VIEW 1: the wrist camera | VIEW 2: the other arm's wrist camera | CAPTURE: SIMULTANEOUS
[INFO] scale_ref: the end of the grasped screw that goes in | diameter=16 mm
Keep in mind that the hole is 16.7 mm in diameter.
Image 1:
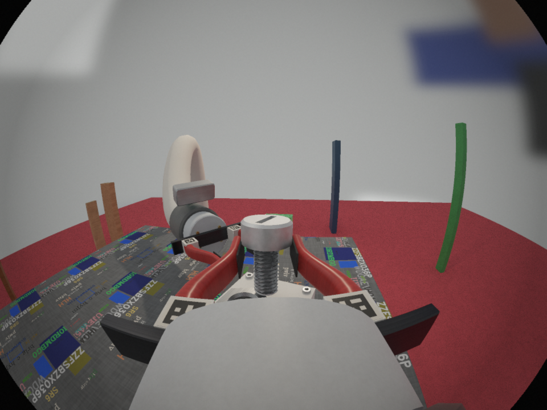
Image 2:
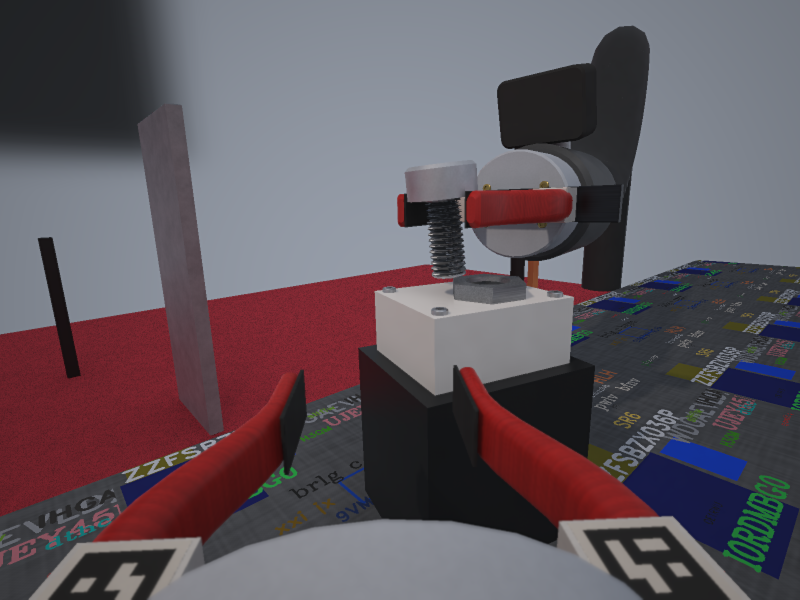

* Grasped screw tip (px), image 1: (266, 289)
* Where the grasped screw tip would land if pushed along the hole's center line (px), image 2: (449, 280)
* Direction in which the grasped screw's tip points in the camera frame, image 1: [-0.02, 0.99, 0.14]
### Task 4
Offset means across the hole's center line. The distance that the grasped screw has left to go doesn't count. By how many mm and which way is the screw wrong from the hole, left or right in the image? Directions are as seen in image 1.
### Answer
15.3 mm right
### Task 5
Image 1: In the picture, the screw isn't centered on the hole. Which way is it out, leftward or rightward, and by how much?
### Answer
Rightward, 15.3 mm
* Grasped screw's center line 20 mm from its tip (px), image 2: (445, 230)
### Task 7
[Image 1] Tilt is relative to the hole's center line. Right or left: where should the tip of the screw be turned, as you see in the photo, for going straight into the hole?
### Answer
right
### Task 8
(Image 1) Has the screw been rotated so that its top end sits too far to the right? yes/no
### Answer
yes
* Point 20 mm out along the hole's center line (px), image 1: (240, 277)
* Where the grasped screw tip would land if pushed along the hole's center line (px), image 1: (266, 292)
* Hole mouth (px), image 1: (243, 302)
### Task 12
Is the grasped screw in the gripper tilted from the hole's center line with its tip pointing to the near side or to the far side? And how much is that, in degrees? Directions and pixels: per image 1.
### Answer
5° to the near side
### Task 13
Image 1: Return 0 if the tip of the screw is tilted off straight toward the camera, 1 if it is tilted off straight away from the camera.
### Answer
0
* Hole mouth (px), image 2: (487, 280)
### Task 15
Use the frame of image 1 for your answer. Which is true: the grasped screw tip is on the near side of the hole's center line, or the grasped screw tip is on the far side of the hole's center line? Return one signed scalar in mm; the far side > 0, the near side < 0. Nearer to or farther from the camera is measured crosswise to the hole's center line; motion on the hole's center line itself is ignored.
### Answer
8.1
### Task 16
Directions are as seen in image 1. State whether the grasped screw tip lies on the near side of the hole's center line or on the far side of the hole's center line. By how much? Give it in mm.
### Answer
8.1 mm to the far side
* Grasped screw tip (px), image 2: (449, 274)
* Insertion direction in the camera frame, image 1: [0.01, 0.97, 0.23]
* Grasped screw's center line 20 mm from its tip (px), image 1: (266, 263)
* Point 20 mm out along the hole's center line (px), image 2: (488, 235)
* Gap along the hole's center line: 2.7 mm
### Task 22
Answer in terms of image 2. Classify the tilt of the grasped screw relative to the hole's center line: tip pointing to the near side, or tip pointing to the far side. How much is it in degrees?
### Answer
4° to the far side
